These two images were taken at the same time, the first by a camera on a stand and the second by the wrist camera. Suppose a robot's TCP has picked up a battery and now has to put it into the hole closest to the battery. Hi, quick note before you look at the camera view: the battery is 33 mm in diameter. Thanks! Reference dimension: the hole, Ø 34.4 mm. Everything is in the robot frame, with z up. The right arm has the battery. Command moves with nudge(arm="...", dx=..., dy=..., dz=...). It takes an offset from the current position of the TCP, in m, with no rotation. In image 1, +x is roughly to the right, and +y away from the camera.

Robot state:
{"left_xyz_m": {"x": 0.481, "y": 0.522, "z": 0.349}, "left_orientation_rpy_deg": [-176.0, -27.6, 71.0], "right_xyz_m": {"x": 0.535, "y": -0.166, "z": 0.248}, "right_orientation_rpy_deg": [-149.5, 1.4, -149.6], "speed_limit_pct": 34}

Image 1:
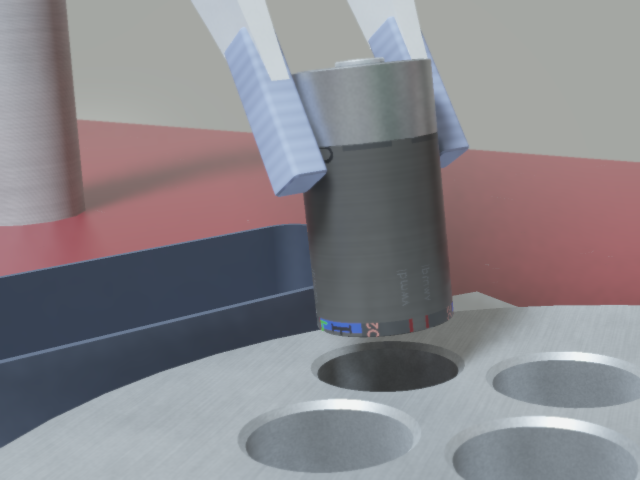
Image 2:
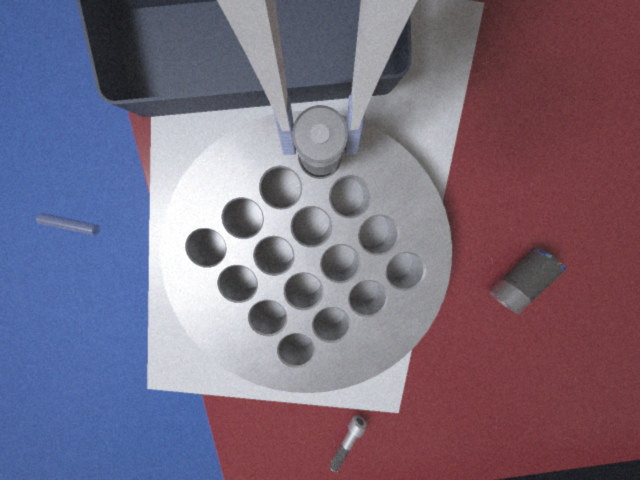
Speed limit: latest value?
34%
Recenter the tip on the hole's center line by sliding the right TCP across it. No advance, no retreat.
nudge(arm="right", dx=0.000, dy=0.000, dz=0.000)
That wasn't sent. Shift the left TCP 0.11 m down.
nudge(arm="left", dx=0.000, dy=0.000, dz=-0.110)
